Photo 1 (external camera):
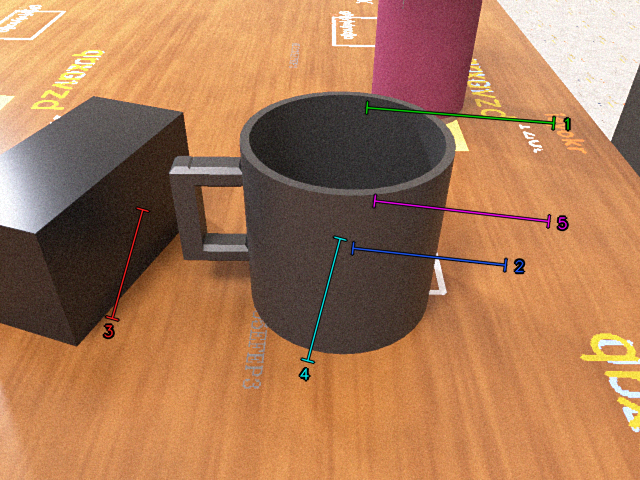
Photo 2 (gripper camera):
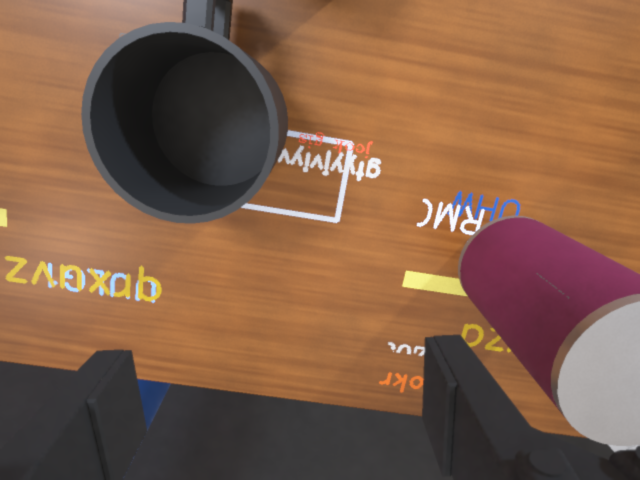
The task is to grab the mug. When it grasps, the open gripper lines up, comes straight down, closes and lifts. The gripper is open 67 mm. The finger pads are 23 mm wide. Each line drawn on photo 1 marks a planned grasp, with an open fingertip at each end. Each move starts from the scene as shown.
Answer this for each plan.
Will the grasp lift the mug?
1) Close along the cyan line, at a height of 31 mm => Yes.
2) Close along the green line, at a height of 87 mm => No.
